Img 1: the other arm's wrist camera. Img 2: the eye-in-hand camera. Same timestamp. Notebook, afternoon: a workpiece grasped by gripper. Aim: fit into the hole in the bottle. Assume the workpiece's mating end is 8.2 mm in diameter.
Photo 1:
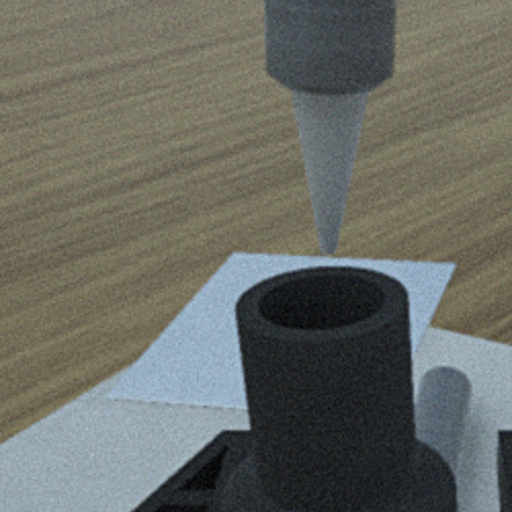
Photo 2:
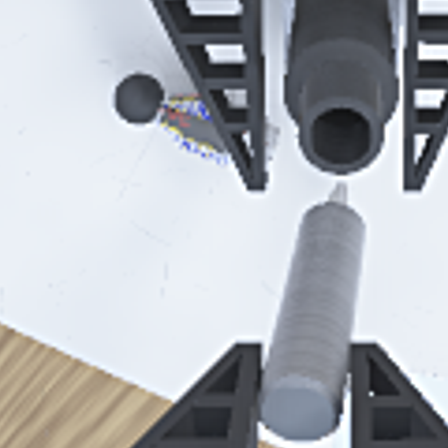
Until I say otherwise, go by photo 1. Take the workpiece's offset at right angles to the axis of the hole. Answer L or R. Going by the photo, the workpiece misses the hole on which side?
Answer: R

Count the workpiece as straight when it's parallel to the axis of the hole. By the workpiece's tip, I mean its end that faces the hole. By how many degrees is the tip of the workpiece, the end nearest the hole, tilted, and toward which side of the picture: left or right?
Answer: 5° to the left

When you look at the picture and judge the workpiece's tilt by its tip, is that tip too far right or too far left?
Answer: The tip is too far left.

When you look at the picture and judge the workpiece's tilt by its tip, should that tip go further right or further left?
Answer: The tip should go further right.

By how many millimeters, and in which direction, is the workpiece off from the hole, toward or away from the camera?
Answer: 10.0 mm away from the camera

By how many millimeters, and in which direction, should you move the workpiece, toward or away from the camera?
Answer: 10.0 mm toward the camera
